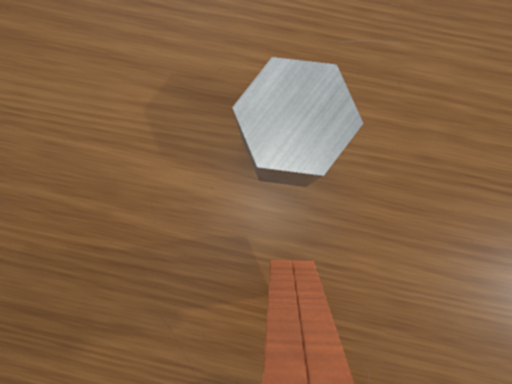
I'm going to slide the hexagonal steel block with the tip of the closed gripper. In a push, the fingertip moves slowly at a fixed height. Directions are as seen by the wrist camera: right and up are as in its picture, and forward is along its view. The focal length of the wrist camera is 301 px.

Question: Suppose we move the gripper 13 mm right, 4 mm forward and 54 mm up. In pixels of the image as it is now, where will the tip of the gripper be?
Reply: (326, 134)

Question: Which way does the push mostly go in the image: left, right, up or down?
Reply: up

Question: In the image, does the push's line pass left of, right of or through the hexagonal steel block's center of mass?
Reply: Right of it

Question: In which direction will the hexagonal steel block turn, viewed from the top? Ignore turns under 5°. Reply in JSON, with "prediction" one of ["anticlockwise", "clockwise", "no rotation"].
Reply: {"prediction": "anticlockwise"}
